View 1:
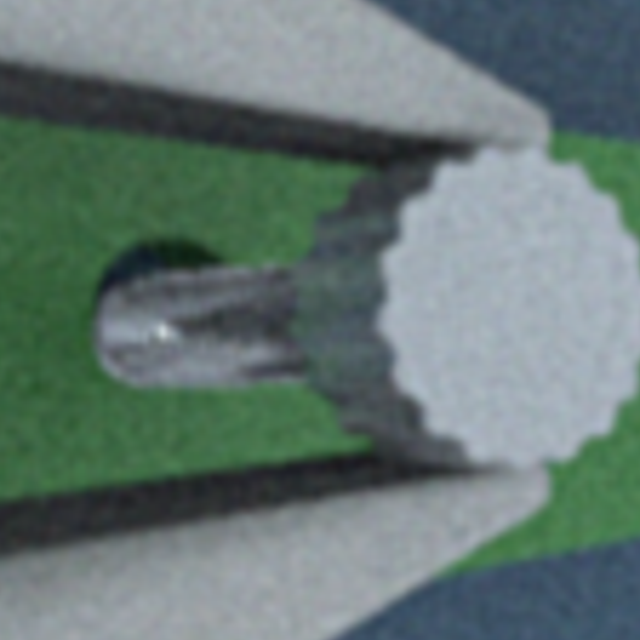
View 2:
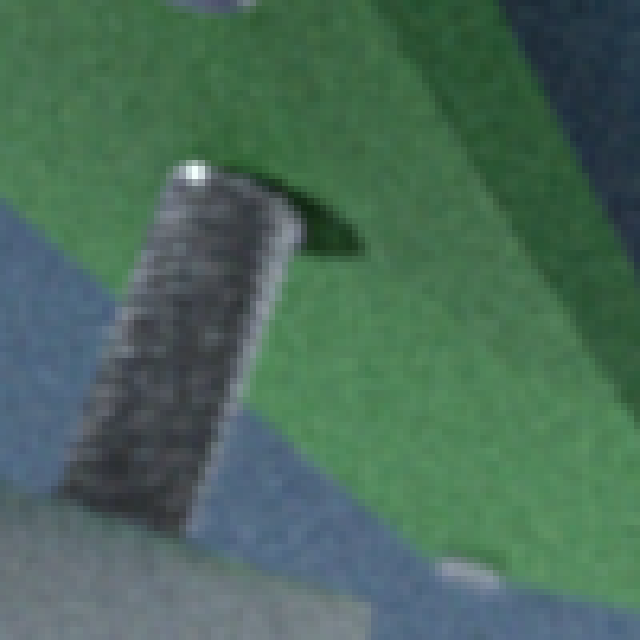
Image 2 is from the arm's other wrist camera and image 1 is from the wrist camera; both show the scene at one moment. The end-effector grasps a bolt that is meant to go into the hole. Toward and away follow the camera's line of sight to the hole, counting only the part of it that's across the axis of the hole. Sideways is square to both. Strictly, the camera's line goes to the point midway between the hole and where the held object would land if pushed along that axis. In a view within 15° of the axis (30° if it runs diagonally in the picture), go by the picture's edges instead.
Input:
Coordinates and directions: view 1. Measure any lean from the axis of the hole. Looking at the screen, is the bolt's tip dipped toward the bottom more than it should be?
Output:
Yes
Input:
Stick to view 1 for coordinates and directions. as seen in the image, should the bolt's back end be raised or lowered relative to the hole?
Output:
it should be lowered.
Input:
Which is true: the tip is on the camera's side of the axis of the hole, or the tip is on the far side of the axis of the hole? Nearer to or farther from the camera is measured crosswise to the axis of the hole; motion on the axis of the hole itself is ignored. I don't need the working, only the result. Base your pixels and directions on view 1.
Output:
camera's side
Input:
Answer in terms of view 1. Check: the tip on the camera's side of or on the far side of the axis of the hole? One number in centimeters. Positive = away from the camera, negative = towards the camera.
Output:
-0.12
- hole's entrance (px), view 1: (172, 305)
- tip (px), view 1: (151, 333)
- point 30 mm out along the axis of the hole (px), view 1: (562, 294)
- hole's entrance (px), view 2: (281, 215)
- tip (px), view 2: (236, 201)
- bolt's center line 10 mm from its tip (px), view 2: (165, 399)
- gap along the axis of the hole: 0.02 cm
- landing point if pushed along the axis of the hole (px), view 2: (238, 196)
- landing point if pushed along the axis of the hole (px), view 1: (148, 333)
